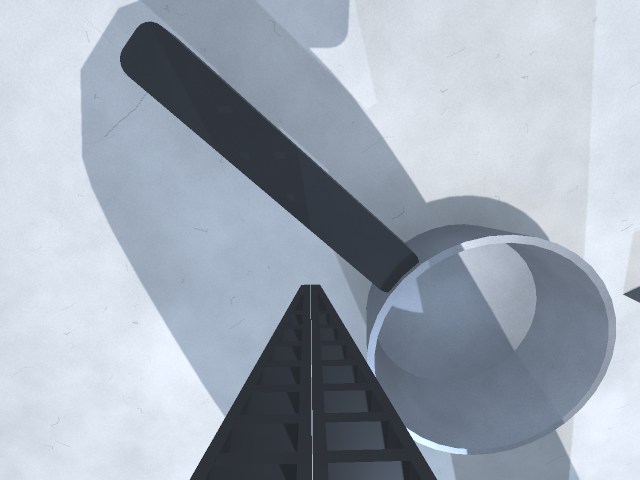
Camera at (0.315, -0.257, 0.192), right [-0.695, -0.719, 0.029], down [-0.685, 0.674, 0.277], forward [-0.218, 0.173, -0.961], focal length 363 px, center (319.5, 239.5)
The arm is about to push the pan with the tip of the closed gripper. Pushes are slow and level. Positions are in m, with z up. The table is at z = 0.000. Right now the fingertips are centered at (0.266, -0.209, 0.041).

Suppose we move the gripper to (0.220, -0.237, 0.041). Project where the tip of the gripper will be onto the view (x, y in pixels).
(421, 318)

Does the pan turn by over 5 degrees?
No

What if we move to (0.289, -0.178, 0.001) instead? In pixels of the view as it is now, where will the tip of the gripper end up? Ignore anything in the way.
(240, 272)

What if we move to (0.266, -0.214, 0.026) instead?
(317, 273)

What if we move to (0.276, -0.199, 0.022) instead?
(281, 275)

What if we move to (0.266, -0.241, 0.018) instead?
(356, 231)

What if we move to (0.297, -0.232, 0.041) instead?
(295, 209)
